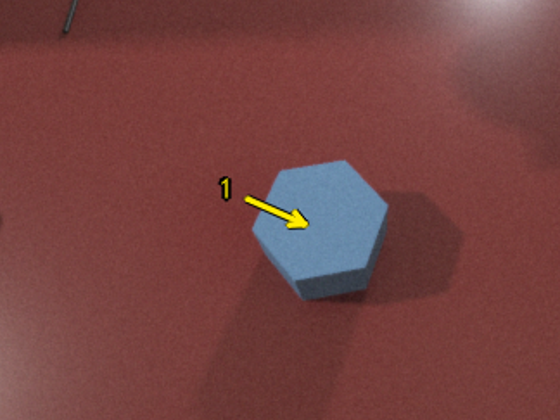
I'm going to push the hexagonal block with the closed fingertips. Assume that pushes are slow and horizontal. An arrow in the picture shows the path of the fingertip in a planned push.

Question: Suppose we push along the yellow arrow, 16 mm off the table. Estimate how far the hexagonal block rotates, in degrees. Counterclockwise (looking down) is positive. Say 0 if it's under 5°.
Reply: 0
